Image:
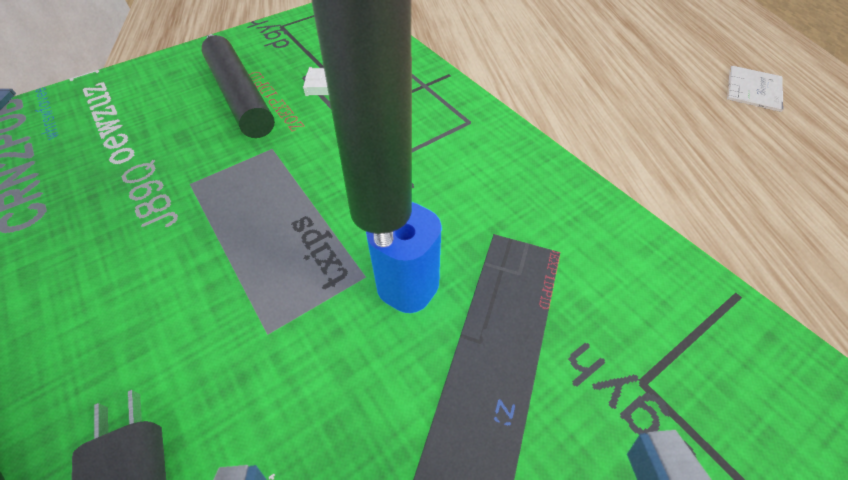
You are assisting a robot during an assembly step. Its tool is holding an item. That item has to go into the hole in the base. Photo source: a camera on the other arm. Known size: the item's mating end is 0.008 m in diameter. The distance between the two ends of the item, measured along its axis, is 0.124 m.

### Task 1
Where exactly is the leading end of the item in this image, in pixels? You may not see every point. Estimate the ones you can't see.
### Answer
(383, 239)
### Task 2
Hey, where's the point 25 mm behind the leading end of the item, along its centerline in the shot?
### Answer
(380, 199)
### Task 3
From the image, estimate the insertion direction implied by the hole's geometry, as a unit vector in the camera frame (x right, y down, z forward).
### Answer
[0.01, 0.59, 0.81]
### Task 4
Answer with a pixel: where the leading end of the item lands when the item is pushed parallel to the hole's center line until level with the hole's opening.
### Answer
(384, 242)
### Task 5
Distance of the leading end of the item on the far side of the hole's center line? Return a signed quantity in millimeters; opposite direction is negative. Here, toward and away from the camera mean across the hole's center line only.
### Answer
-4.2
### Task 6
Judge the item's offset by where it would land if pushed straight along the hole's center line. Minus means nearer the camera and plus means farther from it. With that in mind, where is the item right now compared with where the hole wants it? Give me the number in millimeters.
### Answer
-4.2 mm
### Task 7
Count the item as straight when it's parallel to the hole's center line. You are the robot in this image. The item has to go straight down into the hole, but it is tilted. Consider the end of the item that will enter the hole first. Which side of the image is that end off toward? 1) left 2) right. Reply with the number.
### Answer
1
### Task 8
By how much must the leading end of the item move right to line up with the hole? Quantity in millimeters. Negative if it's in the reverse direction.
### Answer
9.2
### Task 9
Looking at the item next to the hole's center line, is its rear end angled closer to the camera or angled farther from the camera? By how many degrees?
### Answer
0.0°
